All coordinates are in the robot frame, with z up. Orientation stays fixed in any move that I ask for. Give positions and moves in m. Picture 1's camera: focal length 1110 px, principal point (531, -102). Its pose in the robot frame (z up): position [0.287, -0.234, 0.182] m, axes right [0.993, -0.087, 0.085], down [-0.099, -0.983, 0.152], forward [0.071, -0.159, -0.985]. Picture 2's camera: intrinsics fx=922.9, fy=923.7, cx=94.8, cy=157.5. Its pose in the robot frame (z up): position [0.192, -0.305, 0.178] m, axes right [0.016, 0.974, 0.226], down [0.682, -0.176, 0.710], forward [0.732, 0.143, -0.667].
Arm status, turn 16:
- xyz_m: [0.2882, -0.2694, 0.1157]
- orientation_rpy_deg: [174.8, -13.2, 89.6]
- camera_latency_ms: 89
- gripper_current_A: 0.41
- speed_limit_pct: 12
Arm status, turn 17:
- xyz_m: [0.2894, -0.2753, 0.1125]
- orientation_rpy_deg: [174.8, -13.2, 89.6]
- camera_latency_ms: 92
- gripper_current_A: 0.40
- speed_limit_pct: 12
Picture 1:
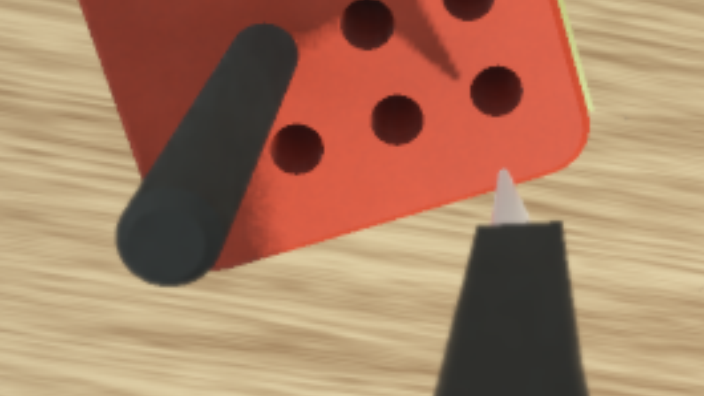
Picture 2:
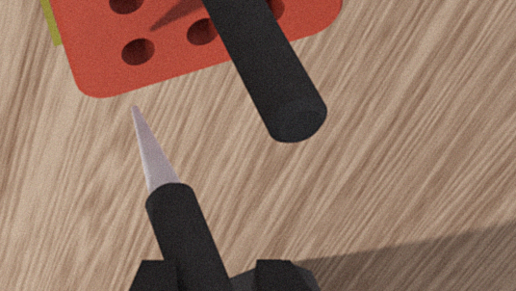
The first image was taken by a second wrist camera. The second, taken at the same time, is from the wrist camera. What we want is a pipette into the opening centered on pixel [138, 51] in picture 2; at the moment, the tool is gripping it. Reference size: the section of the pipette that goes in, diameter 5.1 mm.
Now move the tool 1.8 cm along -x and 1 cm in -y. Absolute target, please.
[0.2714, -0.2853, 0.1125]

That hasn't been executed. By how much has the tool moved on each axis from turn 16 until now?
[0.0012, -0.0059, -0.0032]

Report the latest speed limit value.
12%

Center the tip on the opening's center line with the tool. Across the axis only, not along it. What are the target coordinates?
[0.2898, -0.2713, 0.1125]
